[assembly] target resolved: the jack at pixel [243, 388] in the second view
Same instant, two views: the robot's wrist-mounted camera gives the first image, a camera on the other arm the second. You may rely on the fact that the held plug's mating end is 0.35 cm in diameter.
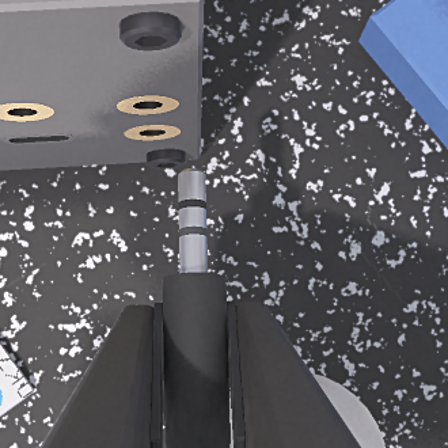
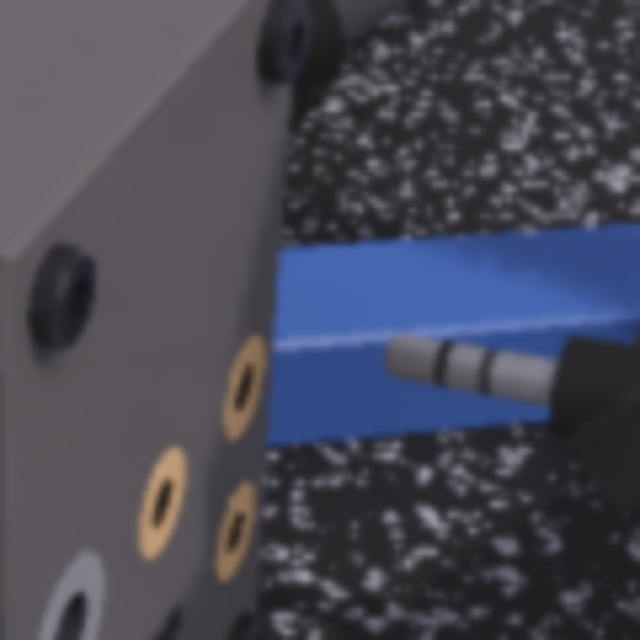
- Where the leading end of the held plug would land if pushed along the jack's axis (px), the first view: [186, 96]
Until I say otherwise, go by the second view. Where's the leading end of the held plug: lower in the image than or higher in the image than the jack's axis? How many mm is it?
Higher, 5.3 mm
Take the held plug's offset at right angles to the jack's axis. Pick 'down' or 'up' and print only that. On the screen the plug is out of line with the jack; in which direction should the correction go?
down
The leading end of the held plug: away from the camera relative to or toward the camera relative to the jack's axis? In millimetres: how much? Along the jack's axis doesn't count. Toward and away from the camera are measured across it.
Away, 2.6 mm
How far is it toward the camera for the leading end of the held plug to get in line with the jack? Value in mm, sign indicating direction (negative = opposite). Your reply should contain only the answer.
2.6
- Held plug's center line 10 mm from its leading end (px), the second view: [513, 376]
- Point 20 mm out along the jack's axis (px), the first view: [156, 257]
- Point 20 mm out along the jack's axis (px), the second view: [493, 454]
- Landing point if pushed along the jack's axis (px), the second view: [269, 323]
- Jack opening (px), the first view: [147, 105]
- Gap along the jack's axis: 9.8 mm
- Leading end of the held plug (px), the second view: [389, 353]
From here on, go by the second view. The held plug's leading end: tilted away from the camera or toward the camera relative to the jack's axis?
Away
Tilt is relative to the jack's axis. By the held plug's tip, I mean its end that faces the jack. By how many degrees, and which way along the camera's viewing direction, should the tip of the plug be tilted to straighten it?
5° toward the camera
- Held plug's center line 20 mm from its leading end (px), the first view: [195, 327]
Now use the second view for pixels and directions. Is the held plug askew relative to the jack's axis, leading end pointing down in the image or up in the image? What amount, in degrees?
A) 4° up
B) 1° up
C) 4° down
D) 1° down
C
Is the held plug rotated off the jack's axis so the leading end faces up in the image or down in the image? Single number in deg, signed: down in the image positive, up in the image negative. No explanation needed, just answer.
4
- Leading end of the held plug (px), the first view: [191, 171]
